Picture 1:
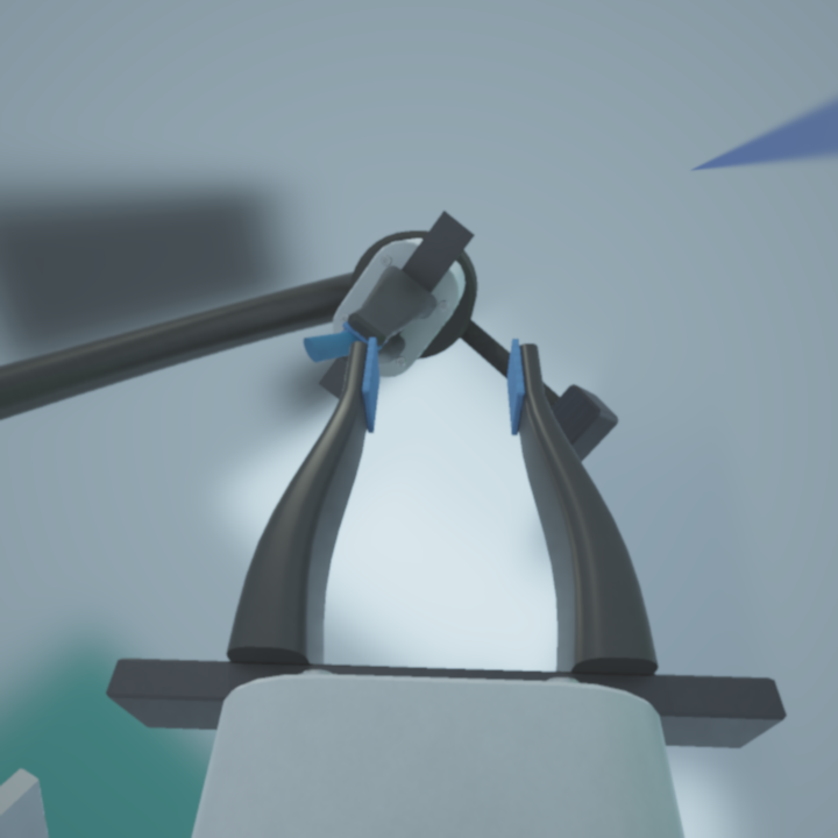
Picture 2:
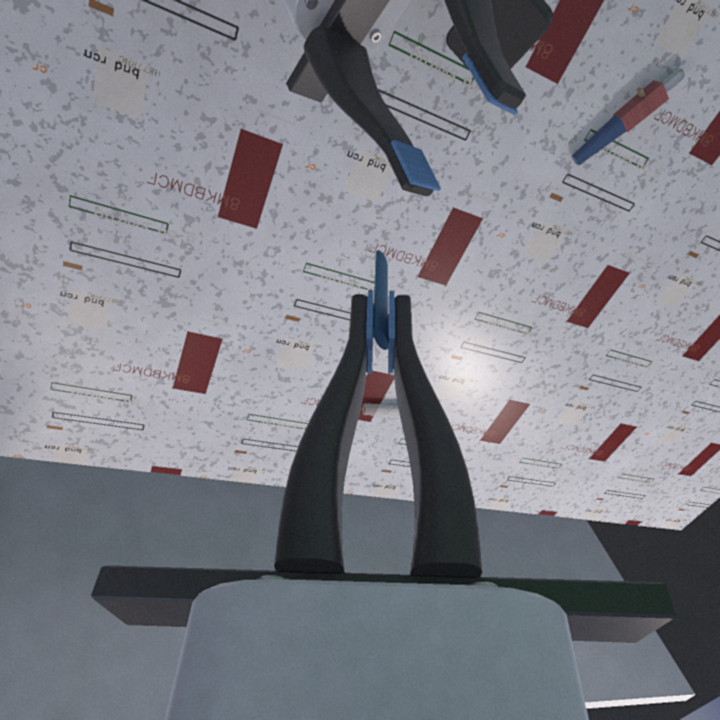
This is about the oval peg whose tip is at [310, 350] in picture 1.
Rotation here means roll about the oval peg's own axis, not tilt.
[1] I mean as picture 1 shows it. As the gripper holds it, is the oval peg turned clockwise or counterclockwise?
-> clockwise

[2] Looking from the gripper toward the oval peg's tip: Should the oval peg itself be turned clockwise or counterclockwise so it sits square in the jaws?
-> clockwise
